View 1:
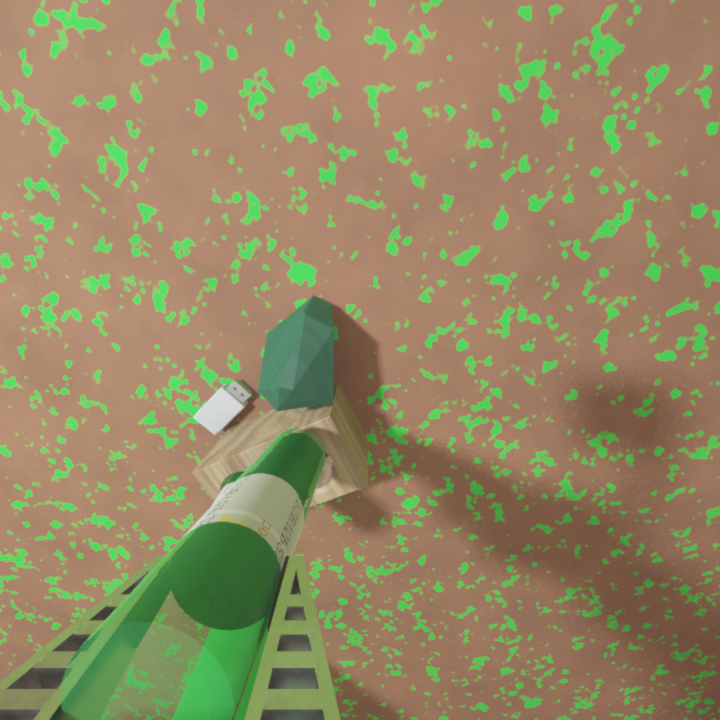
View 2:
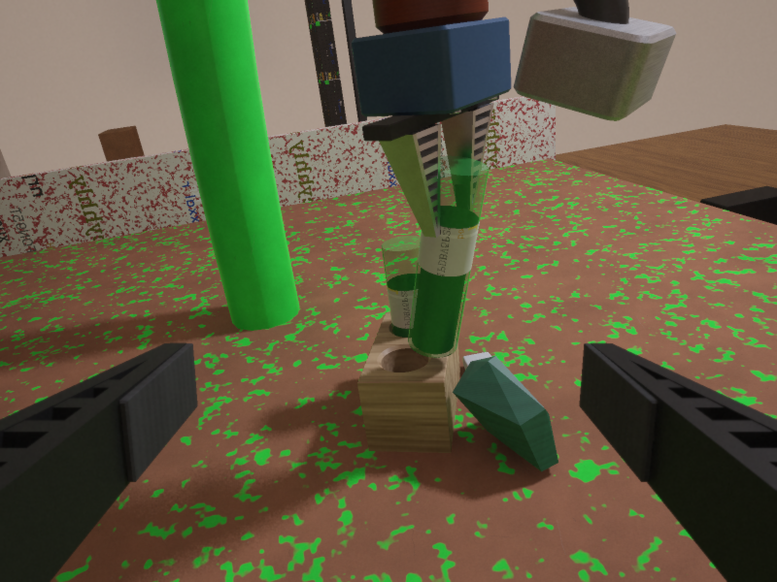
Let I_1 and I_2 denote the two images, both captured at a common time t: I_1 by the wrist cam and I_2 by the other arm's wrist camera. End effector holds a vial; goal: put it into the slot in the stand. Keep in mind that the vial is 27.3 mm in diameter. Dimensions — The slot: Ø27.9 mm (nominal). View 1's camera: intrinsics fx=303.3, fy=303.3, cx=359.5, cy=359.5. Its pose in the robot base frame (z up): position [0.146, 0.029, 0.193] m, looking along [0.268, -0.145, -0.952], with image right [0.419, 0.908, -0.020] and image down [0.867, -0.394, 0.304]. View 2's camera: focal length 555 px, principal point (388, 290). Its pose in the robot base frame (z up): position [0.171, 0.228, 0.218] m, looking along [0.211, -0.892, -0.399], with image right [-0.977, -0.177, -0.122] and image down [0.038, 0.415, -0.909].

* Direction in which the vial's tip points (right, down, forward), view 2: [-0.08, 0.85, 0.52]
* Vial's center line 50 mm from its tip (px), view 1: (262, 513)
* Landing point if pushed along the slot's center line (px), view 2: (434, 362)
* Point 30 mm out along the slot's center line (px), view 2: (398, 311)
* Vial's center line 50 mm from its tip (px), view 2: (444, 264)
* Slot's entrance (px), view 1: (309, 471)
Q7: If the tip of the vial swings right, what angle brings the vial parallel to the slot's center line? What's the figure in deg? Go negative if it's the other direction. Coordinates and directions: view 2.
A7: 11.5
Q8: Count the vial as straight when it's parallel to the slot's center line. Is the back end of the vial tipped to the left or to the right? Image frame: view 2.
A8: right
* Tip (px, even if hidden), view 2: (432, 343)
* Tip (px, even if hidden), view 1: (298, 454)
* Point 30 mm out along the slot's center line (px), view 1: (297, 514)
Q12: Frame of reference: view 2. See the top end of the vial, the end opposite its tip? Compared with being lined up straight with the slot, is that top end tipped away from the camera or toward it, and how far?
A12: Toward the camera, 7.8 degrees.
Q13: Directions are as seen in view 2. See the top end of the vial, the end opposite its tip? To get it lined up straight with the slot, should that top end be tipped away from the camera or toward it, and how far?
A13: Away from the camera, 7.8 degrees.
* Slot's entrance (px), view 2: (404, 357)
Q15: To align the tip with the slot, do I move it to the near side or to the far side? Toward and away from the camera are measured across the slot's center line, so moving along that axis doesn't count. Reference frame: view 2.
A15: Far side
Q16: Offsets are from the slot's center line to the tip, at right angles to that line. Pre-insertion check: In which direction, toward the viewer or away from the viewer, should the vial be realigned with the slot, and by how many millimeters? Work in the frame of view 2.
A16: Away from the viewer, 9.1 mm
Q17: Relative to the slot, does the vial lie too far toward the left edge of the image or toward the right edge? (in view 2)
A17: It lies too far toward the right edge.
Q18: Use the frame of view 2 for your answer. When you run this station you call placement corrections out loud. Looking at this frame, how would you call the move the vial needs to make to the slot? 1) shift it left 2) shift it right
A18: 1
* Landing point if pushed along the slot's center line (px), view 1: (303, 441)
